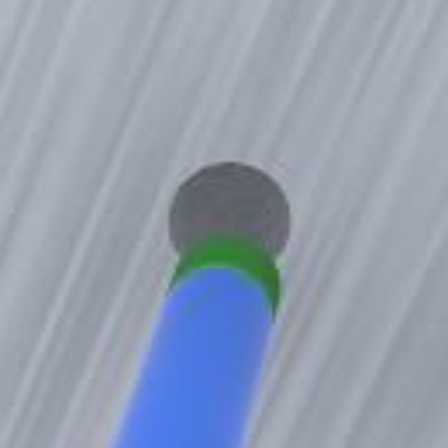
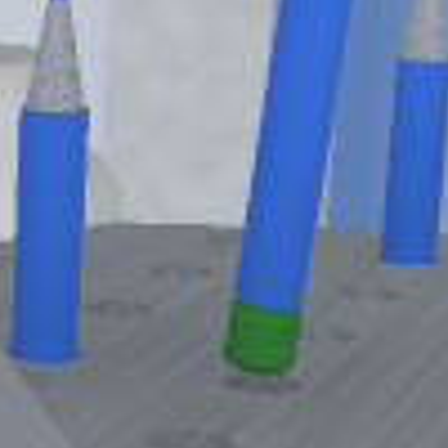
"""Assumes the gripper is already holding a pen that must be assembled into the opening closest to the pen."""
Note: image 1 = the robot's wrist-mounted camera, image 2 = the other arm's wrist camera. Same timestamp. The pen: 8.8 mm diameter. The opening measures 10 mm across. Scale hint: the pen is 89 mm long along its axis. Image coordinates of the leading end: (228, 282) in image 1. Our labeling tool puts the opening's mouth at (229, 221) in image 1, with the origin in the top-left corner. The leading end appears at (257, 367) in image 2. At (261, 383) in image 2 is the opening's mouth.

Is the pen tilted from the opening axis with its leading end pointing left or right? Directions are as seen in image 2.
Left

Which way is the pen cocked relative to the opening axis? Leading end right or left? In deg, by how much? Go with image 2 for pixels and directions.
Left, 5°

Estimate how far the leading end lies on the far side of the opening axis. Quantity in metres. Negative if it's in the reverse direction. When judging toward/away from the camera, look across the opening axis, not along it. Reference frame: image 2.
+0.0049

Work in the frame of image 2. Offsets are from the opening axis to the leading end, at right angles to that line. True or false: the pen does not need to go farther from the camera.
True

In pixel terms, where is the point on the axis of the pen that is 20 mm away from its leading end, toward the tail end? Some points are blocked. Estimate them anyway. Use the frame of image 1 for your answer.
(200, 374)

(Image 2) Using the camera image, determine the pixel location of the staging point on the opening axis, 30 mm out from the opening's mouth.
(277, 142)

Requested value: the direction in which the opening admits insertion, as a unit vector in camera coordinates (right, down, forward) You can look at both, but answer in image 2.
[-0.01, 0.97, 0.24]

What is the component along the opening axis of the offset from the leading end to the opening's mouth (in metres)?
0.0007 m

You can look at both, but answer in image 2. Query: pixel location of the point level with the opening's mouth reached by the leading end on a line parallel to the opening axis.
(256, 372)

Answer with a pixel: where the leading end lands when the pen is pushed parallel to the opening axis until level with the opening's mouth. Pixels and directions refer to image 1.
(228, 279)
